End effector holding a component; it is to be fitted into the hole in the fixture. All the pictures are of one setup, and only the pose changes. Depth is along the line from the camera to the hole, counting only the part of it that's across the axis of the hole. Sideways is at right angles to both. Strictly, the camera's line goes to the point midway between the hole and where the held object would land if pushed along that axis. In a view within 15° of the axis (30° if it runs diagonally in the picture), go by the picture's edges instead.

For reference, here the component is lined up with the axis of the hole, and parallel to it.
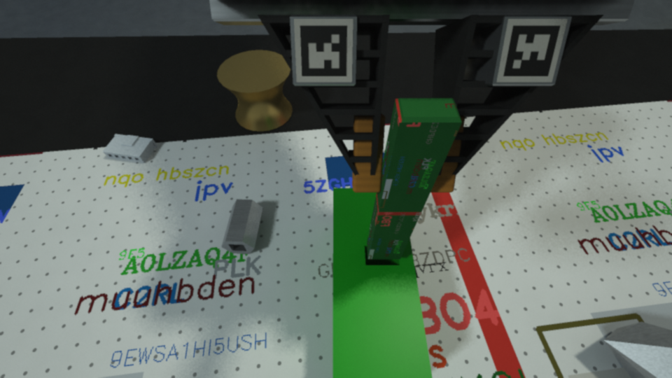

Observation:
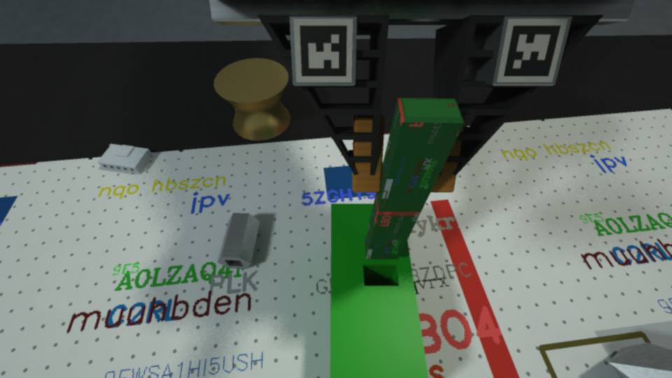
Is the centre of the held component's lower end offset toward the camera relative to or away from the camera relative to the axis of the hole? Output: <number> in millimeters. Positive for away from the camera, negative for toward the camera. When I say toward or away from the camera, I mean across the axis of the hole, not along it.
9.2
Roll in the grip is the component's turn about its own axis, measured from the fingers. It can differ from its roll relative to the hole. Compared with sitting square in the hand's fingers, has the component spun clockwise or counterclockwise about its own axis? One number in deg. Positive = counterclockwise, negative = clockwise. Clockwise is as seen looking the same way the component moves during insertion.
0.0
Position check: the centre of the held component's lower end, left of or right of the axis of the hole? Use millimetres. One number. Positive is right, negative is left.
-3.6

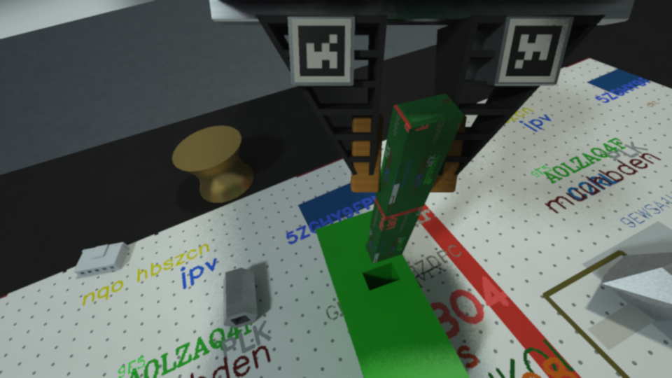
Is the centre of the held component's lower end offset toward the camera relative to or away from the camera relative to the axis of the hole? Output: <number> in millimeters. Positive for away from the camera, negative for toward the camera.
5.7
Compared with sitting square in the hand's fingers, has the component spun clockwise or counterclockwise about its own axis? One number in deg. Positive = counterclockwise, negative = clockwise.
18.5
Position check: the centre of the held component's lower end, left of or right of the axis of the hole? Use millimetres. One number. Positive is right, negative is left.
1.8

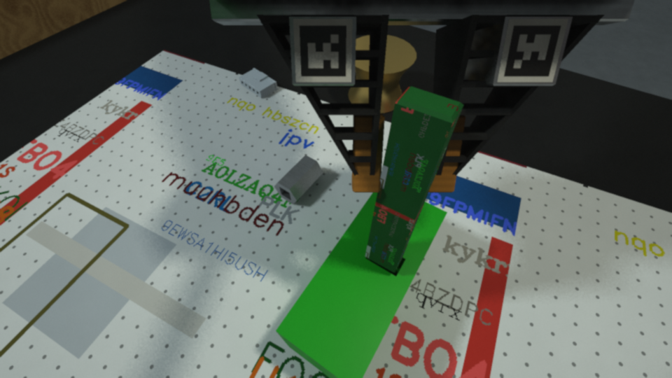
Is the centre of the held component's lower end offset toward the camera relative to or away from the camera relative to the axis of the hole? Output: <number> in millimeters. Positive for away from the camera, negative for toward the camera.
-1.4
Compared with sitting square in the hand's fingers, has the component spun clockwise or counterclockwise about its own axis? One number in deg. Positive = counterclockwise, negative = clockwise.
-31.9
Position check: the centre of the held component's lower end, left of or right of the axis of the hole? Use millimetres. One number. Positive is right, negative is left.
-1.1

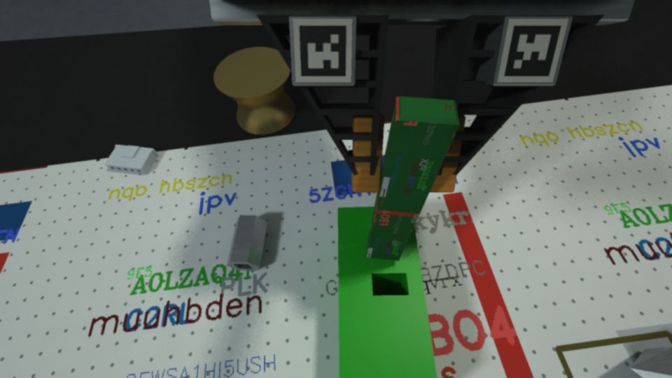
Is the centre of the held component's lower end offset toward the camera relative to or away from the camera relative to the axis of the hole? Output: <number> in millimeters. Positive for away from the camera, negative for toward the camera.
13.2
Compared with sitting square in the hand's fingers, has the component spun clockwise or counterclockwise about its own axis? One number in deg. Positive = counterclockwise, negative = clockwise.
-6.5
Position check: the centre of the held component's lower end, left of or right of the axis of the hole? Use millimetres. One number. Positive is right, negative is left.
-8.1

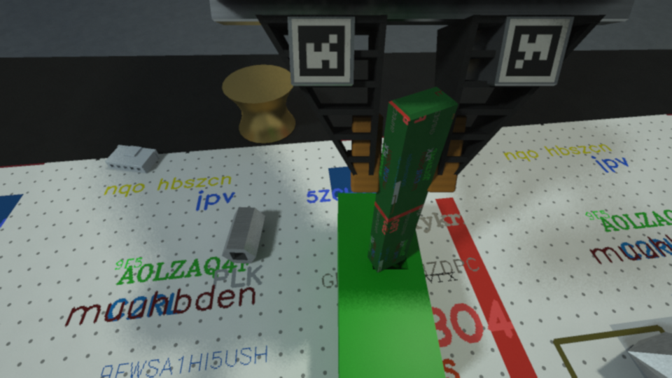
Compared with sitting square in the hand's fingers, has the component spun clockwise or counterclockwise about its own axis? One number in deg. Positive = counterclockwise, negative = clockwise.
25.8
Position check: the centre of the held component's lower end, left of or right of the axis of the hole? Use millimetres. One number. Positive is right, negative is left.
-1.6

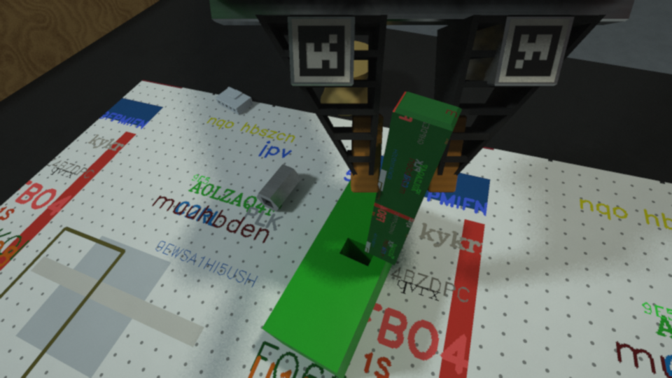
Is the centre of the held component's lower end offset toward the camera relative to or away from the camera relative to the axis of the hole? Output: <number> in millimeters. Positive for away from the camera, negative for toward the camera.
-4.3
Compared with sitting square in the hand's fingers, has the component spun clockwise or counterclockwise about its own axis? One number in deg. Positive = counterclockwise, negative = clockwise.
-27.6
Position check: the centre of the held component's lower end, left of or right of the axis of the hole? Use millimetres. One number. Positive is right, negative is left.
13.1

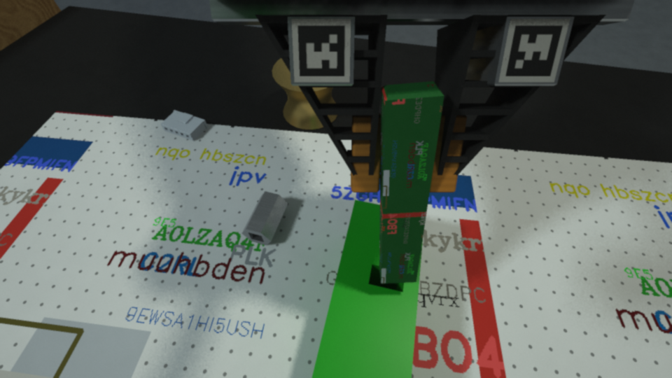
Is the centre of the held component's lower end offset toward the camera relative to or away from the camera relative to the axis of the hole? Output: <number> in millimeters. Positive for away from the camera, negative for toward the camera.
-1.1
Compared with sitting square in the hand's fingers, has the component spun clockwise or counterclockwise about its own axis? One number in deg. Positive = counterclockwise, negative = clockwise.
-0.7
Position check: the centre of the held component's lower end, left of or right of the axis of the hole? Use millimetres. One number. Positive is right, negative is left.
3.8
